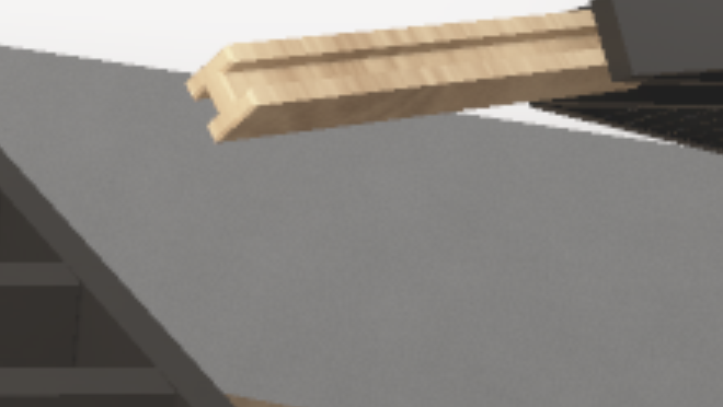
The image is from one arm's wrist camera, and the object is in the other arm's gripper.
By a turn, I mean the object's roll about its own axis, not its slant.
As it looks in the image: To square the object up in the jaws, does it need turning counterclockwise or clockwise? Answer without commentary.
clockwise
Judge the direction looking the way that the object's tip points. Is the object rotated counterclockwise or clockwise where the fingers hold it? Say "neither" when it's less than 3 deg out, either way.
clockwise
